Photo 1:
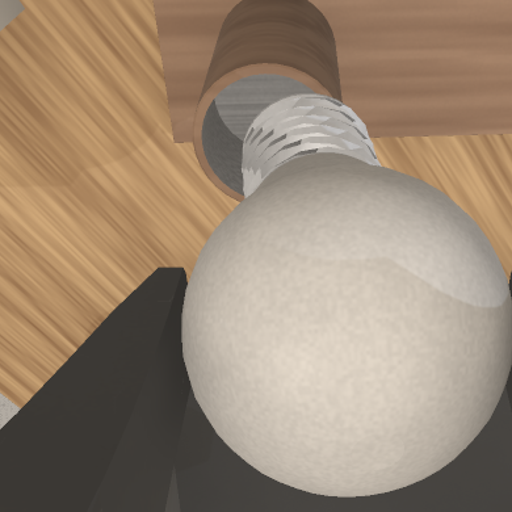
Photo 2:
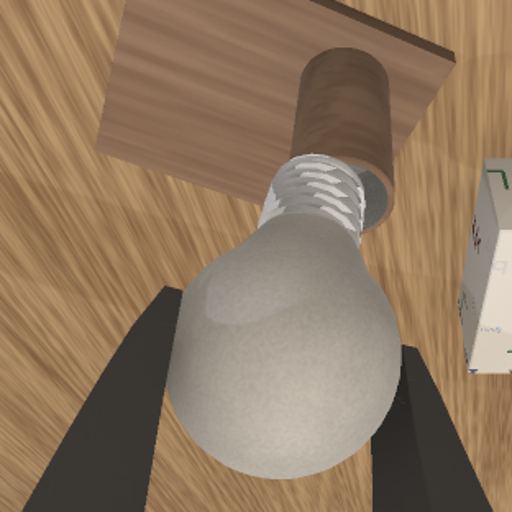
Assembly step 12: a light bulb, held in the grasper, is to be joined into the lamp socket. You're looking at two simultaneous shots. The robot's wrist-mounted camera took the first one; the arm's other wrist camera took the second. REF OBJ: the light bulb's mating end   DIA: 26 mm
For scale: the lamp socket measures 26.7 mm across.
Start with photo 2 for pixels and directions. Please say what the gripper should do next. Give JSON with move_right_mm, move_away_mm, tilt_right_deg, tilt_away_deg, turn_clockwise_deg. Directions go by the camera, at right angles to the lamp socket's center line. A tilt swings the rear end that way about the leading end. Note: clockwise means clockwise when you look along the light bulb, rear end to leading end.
{"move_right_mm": 5.9, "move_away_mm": 4.2, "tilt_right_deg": 4, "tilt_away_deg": 5, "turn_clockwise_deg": 0}
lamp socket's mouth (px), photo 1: [269, 140]
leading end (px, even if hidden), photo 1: [305, 151]
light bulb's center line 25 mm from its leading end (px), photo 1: [321, 218]
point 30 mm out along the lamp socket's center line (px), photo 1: [263, 212]
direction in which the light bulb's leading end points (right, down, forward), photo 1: [-0.15, -0.63, 0.76]
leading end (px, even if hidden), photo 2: [318, 191]
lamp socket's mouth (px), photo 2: [339, 200]
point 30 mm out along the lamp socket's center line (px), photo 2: [336, 284]
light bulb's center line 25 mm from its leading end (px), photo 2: [305, 253]
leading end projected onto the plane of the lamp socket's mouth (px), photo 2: [318, 187]
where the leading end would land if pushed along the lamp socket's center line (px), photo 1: [305, 148]
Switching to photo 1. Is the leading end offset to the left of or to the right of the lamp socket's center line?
right
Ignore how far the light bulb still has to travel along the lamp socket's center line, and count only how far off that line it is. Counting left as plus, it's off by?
-7.1 mm
